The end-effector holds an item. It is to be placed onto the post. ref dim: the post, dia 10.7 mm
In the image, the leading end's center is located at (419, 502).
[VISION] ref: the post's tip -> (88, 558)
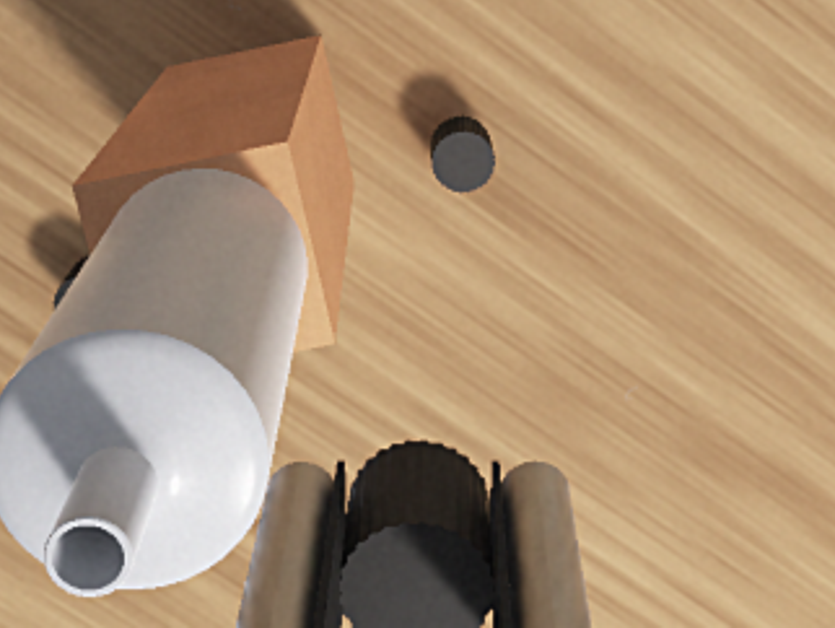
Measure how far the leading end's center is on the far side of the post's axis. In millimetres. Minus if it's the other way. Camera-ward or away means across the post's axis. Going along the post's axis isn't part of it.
-17.1
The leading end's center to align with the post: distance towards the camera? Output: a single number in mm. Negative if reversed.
-17.1
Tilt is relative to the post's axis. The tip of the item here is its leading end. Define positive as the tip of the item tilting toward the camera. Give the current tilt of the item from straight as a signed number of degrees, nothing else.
3
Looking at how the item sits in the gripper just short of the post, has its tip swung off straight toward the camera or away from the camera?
Its tip has swung 3° toward the camera.
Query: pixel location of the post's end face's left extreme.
(43, 550)
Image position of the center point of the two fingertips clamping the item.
(418, 516)
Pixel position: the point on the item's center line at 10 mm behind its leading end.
(417, 557)
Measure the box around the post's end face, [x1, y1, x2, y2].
[43, 517, 132, 597]
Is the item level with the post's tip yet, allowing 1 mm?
No
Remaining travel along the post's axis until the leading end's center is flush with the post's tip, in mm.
4.0 mm
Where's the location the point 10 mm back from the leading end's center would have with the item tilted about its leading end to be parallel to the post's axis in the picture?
(420, 553)
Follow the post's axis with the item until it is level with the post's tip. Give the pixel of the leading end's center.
(418, 483)
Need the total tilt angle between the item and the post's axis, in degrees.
3
